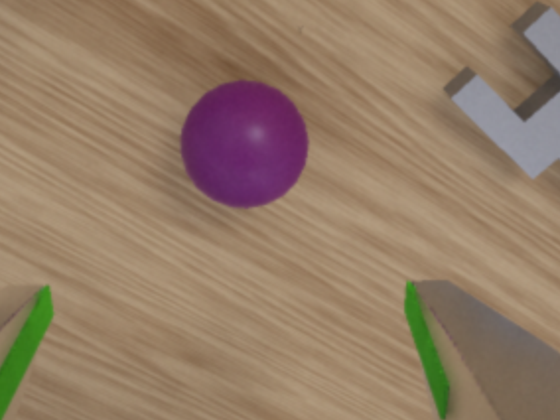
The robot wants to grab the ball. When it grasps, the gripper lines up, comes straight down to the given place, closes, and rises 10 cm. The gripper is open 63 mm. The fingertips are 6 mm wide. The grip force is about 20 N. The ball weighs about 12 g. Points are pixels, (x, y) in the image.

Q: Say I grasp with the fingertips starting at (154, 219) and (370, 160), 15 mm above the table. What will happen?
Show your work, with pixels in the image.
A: Way in: clear.
The fingers overlap it by 14 mm from their tips.
They meet a corner or a slope.
That's too steep for friction to hold.
Answer: It slips out as the fingers close.
